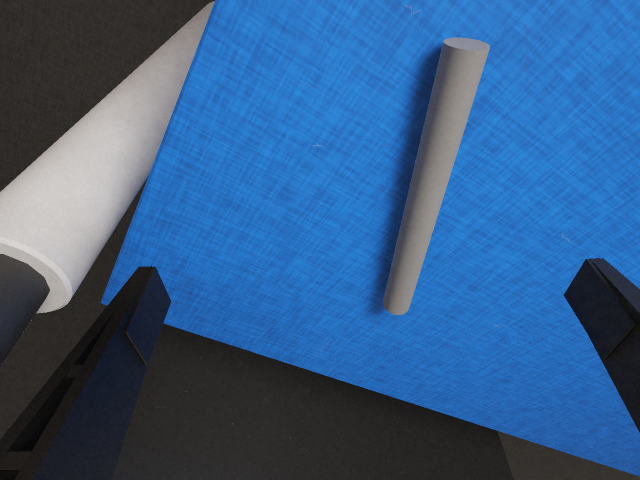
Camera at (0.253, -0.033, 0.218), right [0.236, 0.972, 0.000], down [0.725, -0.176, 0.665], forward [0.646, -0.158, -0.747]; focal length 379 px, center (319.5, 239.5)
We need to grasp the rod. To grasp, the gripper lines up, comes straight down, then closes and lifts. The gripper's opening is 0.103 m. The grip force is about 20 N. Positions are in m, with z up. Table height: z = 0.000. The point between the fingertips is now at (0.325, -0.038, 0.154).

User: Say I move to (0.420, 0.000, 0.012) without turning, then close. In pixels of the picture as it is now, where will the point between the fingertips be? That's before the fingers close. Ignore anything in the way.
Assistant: (425, 207)

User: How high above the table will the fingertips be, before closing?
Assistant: 0.012 m

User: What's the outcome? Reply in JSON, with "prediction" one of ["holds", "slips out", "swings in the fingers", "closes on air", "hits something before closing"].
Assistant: {"prediction": "holds"}

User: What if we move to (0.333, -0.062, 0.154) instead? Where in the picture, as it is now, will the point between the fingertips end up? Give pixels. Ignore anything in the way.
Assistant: (284, 313)

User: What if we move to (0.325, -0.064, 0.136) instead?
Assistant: (276, 250)
